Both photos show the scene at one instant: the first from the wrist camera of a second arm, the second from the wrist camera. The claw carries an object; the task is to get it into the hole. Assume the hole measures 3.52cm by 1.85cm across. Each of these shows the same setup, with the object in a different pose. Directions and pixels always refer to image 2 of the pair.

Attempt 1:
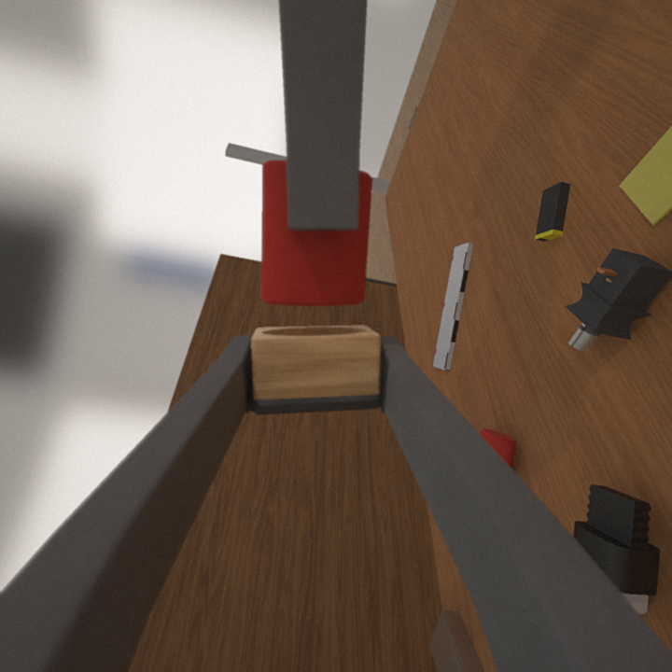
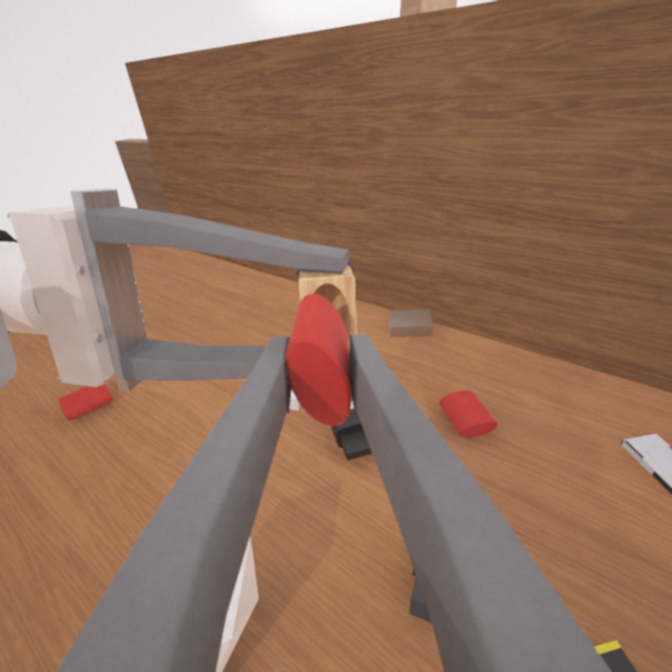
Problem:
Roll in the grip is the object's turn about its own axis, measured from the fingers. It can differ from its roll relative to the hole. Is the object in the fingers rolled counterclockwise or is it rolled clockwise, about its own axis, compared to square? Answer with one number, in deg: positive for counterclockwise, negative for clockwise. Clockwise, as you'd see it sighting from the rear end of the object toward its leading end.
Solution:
19
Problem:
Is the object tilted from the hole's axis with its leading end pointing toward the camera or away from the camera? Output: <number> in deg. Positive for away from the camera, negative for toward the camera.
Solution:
-3
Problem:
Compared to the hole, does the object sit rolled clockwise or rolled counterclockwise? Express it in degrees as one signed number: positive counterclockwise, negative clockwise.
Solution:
15
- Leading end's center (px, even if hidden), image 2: (323, 331)
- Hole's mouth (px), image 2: (329, 322)

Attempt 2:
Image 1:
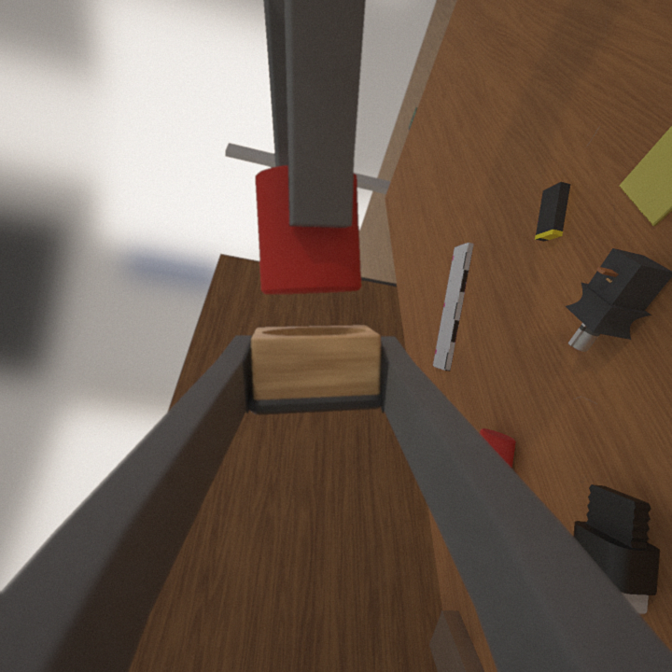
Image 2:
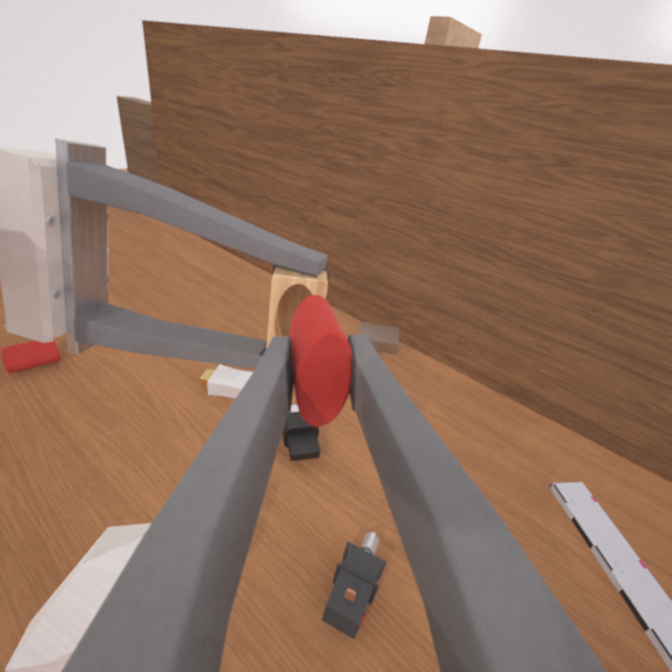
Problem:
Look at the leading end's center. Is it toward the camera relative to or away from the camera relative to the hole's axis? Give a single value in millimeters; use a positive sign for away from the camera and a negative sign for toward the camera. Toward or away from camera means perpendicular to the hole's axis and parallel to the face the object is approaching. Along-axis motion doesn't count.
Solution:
0
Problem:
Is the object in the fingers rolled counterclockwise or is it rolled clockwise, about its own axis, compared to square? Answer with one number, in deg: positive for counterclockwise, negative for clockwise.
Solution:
-9
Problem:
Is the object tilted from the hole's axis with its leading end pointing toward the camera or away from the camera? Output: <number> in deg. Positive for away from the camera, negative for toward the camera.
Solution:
1
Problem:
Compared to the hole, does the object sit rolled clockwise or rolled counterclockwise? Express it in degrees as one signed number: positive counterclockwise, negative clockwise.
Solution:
0
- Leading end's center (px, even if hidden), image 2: (311, 334)
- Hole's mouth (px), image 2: (295, 322)

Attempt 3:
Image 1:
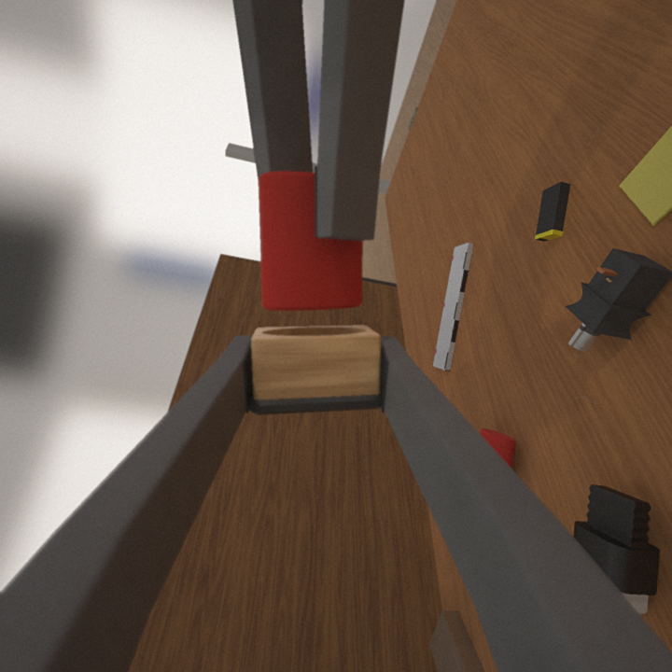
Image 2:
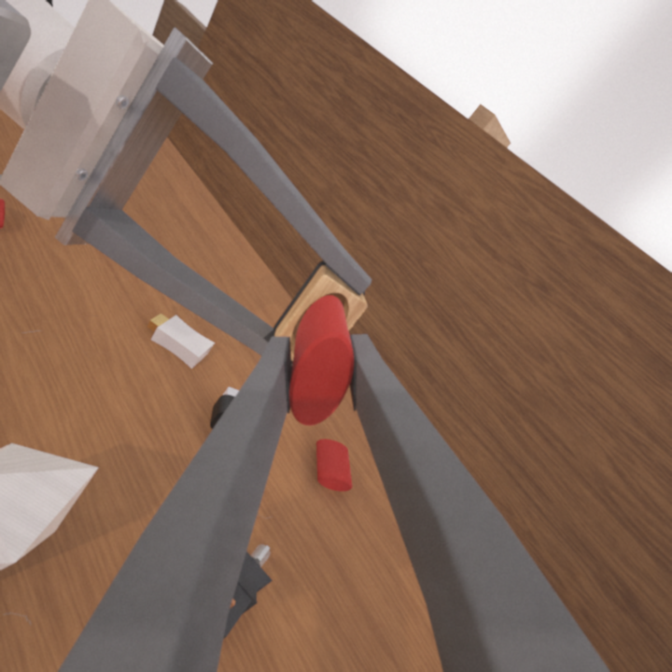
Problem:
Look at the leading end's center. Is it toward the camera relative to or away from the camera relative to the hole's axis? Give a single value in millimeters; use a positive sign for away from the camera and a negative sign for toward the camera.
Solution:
0
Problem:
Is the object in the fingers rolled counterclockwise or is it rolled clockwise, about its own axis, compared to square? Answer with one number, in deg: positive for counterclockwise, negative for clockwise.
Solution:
-19
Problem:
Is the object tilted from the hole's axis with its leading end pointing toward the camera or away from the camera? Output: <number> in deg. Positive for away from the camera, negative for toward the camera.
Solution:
0
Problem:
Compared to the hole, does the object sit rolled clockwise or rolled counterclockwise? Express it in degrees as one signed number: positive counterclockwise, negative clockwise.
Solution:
17
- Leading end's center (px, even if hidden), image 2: (319, 333)
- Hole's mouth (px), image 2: (319, 326)

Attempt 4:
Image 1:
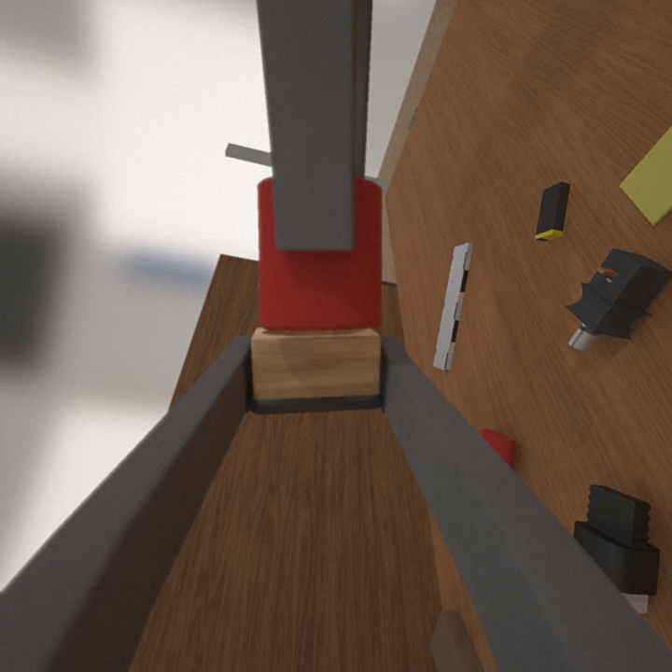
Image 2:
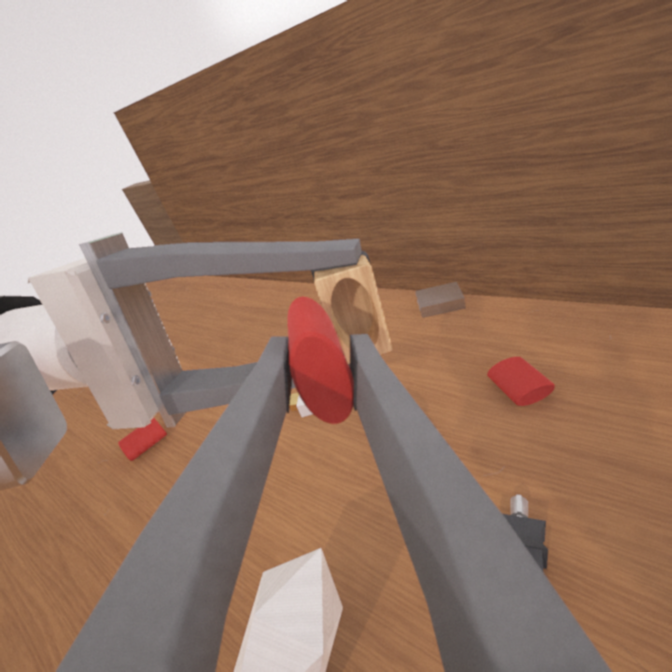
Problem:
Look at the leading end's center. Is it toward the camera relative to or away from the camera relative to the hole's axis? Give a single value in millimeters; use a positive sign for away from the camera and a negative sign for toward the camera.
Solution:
4
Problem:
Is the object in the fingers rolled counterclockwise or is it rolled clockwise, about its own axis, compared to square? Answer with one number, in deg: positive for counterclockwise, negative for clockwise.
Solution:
18
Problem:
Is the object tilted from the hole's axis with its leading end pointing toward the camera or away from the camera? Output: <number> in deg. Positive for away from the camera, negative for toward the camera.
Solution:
0
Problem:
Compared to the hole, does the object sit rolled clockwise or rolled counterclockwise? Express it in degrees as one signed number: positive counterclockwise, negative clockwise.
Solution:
2
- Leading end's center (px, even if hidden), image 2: (313, 334)
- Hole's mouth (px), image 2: (355, 317)

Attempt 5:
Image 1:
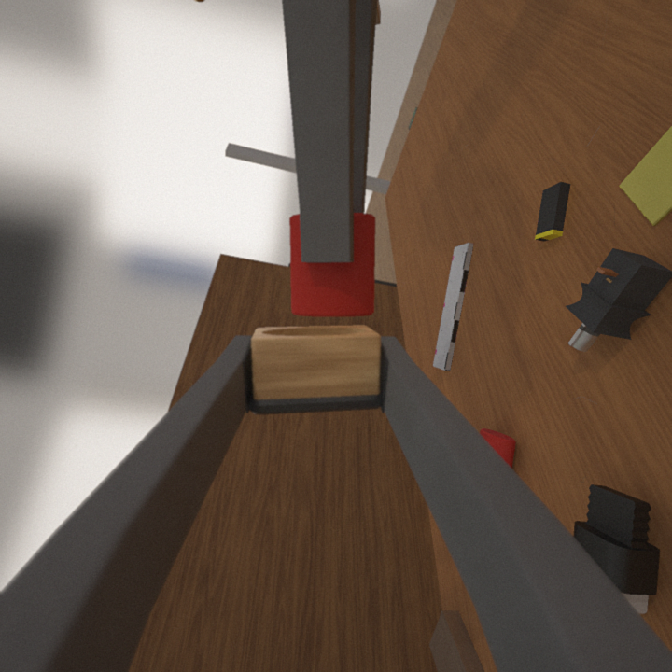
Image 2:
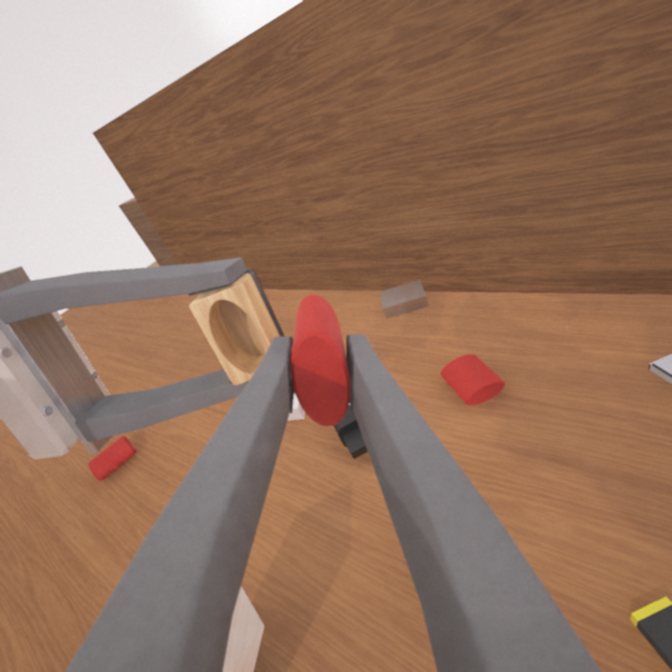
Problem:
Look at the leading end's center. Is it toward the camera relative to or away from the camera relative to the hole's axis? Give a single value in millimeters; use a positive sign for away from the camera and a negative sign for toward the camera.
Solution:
-10
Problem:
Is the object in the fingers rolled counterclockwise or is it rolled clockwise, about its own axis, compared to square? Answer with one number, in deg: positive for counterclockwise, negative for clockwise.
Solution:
9
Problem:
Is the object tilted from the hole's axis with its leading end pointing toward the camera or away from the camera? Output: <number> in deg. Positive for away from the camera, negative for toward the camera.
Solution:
0
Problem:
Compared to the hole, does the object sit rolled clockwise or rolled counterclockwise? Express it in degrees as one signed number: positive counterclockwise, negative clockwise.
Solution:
-11
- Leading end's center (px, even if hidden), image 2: (319, 333)
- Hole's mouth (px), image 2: (237, 338)
